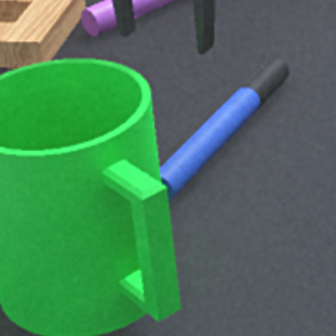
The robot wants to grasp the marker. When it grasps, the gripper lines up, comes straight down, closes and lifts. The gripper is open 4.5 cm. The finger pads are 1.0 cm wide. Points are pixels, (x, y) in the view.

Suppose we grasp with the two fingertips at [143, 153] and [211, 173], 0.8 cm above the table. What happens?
It's held firmly, and lifts cleanly.
